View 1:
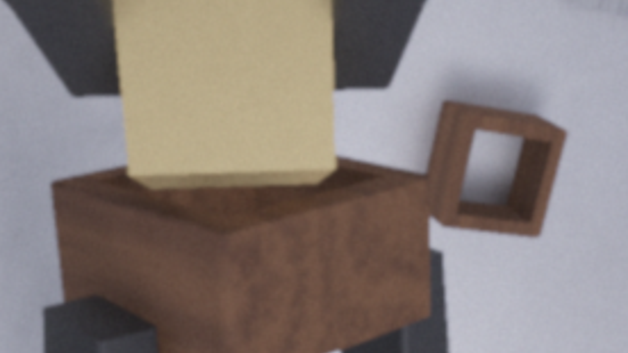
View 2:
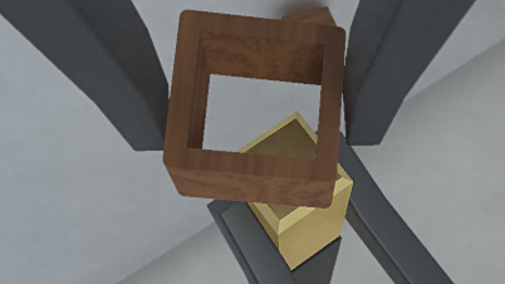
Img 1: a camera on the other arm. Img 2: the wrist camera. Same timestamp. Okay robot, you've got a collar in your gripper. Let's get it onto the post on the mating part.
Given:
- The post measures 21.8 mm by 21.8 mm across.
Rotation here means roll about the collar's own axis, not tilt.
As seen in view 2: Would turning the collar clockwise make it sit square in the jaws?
No

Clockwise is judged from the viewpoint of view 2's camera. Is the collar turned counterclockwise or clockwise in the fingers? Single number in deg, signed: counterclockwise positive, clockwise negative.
-7

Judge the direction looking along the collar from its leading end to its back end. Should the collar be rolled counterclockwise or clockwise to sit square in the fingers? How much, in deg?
Clockwise, 7 degrees
